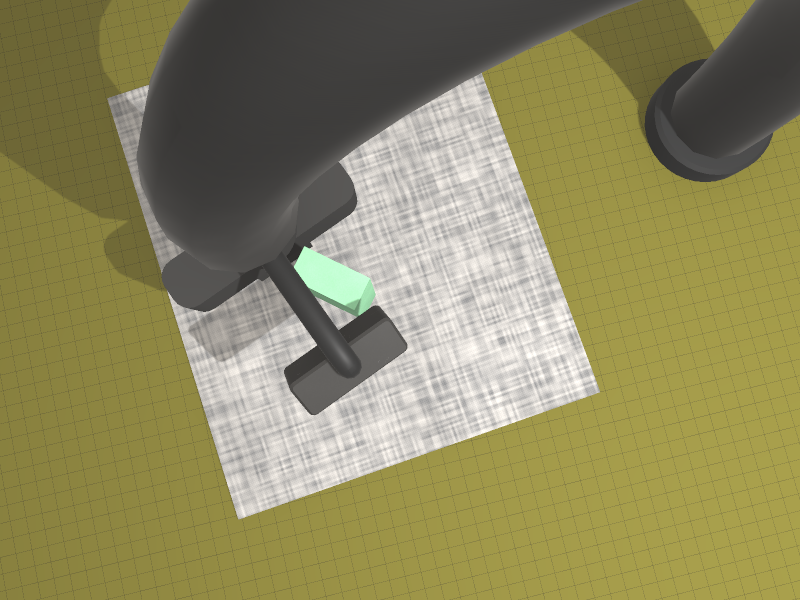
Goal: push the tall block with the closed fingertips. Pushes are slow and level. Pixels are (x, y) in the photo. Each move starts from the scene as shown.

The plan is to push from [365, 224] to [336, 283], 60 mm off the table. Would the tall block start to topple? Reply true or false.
true

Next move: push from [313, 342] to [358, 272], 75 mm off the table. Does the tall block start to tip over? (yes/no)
yes
